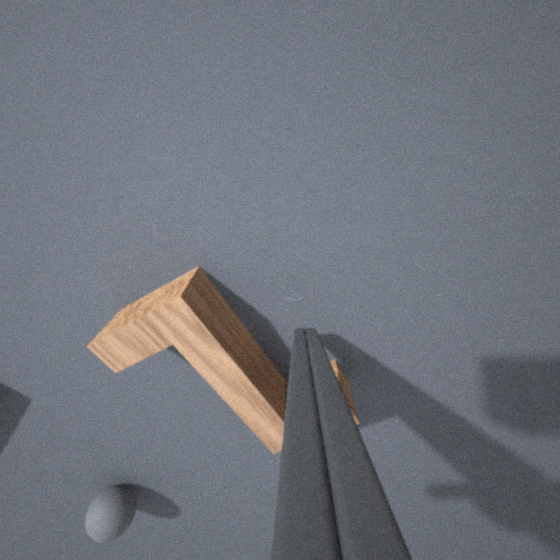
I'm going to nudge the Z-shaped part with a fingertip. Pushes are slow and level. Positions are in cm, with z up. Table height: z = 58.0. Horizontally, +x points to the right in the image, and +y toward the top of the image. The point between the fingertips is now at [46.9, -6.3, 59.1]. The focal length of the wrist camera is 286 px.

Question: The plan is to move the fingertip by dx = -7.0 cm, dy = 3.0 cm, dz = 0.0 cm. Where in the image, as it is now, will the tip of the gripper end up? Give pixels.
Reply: [141, 273]

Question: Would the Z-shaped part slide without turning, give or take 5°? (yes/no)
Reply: no

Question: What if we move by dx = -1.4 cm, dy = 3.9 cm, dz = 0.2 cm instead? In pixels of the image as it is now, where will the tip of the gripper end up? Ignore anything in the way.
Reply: [275, 254]

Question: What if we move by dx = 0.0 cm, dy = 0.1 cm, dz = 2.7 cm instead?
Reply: [310, 369]
